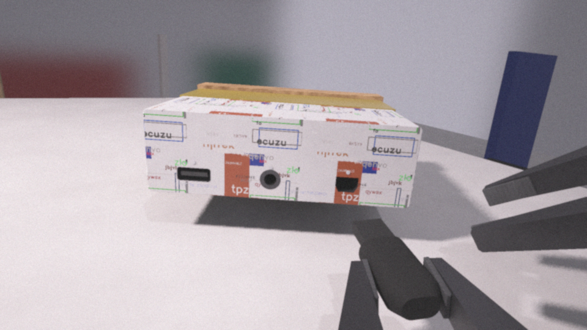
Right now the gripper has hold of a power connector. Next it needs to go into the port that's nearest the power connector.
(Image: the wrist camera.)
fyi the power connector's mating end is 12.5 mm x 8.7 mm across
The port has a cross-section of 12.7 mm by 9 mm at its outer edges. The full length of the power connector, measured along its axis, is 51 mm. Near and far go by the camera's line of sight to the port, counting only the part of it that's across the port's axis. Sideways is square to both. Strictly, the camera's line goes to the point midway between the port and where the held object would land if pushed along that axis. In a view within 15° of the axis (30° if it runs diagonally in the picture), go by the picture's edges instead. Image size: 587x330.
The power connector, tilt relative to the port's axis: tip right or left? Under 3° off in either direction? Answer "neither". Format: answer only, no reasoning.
left
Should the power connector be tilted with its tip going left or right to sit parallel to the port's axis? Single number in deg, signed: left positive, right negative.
-8
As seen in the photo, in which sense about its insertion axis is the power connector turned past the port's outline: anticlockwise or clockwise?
anticlockwise
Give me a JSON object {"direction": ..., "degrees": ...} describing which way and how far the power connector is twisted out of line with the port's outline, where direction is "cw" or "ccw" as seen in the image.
{"direction": "ccw", "degrees": 7}
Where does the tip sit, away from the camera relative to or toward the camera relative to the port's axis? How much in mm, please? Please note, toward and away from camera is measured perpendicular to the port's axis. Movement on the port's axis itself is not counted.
away, 3.4 mm
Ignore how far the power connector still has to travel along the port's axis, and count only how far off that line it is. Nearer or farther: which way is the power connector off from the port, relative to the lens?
Farther
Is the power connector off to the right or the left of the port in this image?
The right
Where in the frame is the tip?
(366, 228)
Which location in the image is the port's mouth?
(346, 184)
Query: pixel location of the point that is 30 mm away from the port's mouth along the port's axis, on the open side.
(354, 206)
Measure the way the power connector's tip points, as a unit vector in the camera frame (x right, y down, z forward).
[-0.13, -0.29, 0.95]
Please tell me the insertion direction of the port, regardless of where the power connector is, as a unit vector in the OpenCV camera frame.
[0.02, -0.29, 0.96]
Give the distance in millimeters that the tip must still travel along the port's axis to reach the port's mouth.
47.4 mm
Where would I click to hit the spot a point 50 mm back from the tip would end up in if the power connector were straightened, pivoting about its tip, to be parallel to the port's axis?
(395, 307)
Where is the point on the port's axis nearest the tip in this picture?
(359, 223)
